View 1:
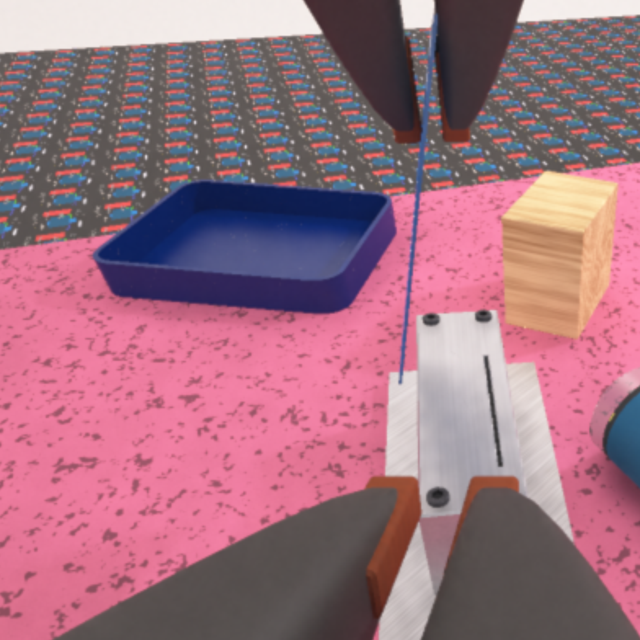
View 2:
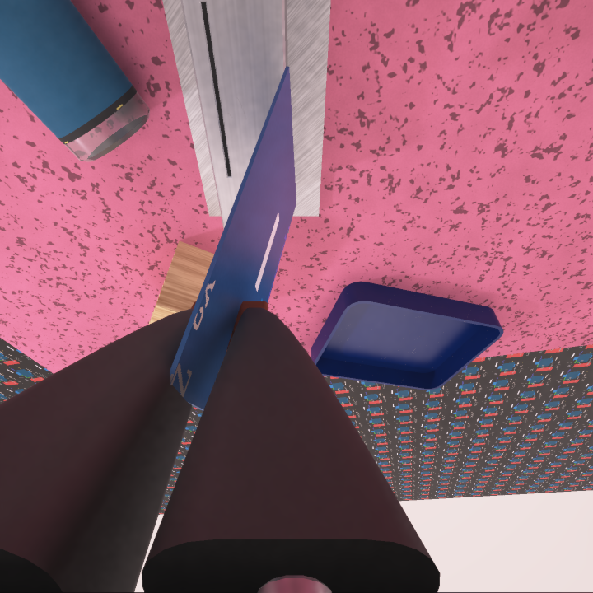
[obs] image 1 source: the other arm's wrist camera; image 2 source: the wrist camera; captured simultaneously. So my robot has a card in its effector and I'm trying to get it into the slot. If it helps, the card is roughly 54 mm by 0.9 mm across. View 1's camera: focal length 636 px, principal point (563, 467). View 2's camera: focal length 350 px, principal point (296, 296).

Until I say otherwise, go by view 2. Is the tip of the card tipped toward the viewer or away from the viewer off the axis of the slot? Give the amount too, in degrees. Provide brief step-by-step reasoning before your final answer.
Tip at (292, 148)
50 mm back along its center line: (250, 279)
If it were straight, that would be at (290, 244)
The difference has a component of 51.5 px away from the viewer
At about 2.94 px/mm, that's 51.5 / 2.94 = 17.5 mm
Its back end leans asin(17.5 / 50) = 20° that way, so its tip points toward the viewer
Final answer: 20° toward
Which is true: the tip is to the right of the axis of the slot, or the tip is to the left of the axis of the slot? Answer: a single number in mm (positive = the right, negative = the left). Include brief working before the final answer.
Tip at (292, 148), slot at (218, 104)
Gap along the axis ≈ 16.4 mm
Pushed straight in, it lands at (292, 128)
Its miss has a component of 77.8 px to the right
Scale that way ≈ 2.89 px/mm
Offset = 77.8 / 2.89 = 26.9 mm
Final answer: 26.9
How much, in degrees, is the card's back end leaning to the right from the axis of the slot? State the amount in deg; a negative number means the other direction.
-8
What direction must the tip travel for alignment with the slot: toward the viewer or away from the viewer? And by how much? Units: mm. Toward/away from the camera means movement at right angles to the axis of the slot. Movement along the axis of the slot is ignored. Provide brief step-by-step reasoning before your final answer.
View 2: tip at (292, 148), slot at (218, 104)
View 1: tip at (402, 353), slot at (492, 405)
Let g be the gap along the axis, d the offset away from view 2's camera, and s the offset to the right in view 2
s ≈ 26.9 mm
In view 2 it looks 0.1 mm out along the axis: 0.37 g + 0.9 d - 0.24 s = 0.1
In view 1 it looks 17.0 mm out along the axis: 0.76 g + 0.63 d + 0.15 s = 17.0
Solving: g = 16.7 mm, d = 0.4 mm
Final answer: 0.4 mm toward
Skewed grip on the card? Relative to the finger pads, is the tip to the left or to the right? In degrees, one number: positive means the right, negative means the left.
13
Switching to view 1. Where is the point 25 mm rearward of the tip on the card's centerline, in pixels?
(410, 269)
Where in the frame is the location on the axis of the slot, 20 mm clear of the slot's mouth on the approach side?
(489, 353)
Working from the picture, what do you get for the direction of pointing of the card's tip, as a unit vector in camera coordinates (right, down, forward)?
[-0.20, 0.88, 0.43]
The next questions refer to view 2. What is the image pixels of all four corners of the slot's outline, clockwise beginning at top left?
(201, 6), (206, 6), (231, 174), (227, 174)
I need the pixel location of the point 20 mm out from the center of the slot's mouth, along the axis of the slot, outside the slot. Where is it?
(208, 128)
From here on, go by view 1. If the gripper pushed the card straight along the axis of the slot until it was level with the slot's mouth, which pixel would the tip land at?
(409, 395)
